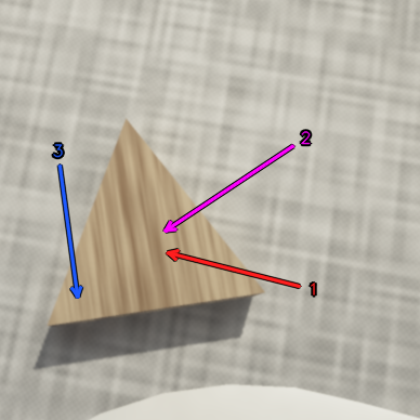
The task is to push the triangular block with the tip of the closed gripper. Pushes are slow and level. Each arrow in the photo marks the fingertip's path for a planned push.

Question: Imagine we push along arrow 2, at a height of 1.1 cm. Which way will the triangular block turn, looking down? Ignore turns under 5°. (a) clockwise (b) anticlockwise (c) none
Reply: c
